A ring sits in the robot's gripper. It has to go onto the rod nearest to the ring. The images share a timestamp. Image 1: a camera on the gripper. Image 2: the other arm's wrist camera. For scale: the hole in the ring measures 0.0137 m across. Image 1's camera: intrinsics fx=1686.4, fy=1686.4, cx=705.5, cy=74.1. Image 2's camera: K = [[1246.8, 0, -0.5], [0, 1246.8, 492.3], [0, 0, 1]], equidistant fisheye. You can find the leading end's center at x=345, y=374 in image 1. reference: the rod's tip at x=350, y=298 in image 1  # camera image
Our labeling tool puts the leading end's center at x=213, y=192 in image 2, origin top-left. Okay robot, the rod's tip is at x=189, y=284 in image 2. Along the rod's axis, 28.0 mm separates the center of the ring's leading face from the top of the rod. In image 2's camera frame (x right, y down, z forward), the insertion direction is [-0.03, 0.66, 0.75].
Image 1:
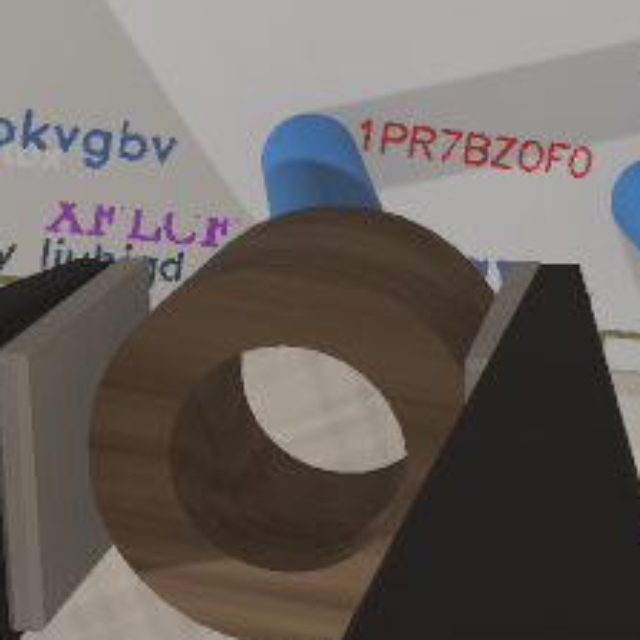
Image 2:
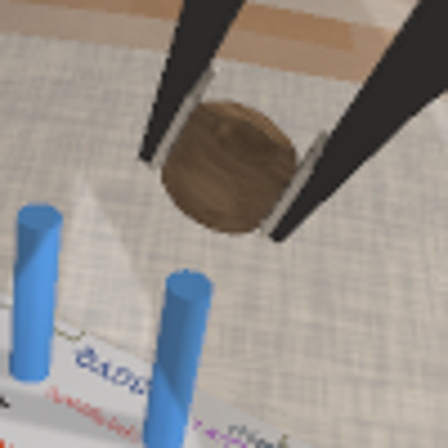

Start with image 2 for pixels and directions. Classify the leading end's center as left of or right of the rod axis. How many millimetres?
Right, 1.7 mm
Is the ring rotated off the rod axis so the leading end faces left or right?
Left
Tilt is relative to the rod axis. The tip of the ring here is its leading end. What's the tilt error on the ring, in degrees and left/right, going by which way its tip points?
17° left
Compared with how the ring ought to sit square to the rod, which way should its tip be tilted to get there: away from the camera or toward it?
Toward it
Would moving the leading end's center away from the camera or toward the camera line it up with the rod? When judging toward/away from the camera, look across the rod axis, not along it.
Away
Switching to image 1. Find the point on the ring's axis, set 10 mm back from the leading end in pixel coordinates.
x=307, y=430
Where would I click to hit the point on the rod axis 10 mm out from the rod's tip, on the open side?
x=362, y=339
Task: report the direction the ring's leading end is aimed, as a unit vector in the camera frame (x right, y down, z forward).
[0.02, -0.17, 0.99]
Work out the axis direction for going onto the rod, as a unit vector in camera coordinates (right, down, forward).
[-0.29, -0.19, 0.94]
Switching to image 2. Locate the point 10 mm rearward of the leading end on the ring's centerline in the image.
x=234, y=157
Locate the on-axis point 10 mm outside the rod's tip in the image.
x=196, y=248
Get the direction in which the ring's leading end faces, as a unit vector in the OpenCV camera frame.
[-0.29, 0.51, 0.81]
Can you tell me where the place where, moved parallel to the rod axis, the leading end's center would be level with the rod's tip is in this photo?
x=195, y=299
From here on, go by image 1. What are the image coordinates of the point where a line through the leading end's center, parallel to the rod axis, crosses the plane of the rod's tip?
x=315, y=251
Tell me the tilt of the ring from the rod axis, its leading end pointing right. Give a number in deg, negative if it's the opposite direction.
17
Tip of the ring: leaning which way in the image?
Right
